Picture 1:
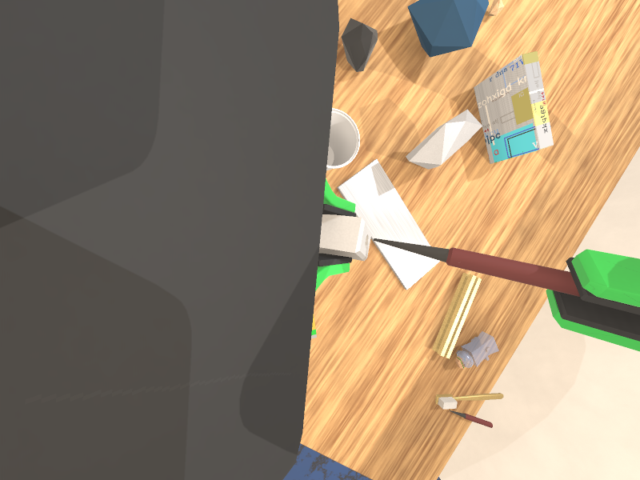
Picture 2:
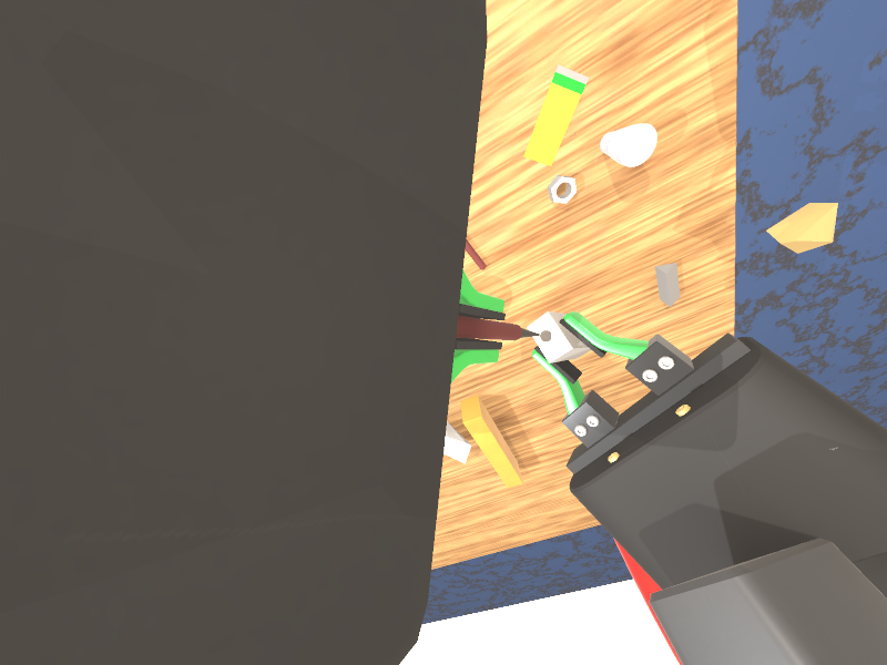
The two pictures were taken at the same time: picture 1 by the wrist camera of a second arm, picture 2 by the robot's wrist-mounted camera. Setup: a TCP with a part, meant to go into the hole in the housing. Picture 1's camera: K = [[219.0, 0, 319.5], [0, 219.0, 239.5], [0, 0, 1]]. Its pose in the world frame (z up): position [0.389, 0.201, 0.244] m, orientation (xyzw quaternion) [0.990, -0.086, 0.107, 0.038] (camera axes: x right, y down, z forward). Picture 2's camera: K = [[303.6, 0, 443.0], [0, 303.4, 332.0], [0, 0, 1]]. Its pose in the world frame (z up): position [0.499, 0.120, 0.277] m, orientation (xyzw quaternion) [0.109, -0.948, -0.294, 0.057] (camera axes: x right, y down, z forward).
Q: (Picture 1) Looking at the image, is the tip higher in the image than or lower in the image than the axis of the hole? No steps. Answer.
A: Higher
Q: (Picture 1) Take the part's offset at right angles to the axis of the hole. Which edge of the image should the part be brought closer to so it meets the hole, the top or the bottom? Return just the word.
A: bottom
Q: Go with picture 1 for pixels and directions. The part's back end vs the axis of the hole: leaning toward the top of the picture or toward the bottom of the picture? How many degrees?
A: Down, 5°
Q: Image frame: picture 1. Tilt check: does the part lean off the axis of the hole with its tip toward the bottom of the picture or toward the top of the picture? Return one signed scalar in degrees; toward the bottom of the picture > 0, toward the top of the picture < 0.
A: -5
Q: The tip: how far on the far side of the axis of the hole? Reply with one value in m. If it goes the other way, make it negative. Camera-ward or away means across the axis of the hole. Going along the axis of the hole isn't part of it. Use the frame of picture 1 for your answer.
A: 0.0021
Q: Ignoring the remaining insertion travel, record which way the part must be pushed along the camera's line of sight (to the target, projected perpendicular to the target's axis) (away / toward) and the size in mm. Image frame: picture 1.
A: Toward, 2.1 mm
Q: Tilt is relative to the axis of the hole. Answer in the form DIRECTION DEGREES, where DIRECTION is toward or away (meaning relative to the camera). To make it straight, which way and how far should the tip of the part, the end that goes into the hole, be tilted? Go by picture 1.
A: toward 2
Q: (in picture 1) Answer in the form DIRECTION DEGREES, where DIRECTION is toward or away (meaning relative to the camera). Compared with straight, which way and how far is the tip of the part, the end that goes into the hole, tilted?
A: away 2
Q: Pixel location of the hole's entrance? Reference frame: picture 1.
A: (366, 241)
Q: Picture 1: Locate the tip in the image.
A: (373, 239)
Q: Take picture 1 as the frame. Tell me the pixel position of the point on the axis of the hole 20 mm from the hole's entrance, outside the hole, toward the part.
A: (419, 248)
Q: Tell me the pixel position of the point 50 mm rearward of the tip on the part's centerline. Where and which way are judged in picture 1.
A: (526, 273)
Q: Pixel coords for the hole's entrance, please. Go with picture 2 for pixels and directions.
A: (545, 336)
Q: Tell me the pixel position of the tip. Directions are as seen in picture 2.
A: (538, 334)
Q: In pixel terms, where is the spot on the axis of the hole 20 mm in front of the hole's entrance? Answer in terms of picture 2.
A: (526, 336)
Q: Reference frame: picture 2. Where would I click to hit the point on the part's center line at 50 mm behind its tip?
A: (488, 329)
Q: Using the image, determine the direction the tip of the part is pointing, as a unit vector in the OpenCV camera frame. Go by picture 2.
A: [0.60, 0.04, 0.80]
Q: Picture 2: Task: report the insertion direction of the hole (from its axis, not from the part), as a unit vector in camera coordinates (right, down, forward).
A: [0.67, 0.01, 0.74]
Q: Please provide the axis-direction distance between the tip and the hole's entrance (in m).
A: 0.0024 m
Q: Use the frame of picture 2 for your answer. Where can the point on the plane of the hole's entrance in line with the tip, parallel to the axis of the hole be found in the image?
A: (541, 334)
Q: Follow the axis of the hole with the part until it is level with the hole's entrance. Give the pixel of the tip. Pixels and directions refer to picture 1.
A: (368, 238)
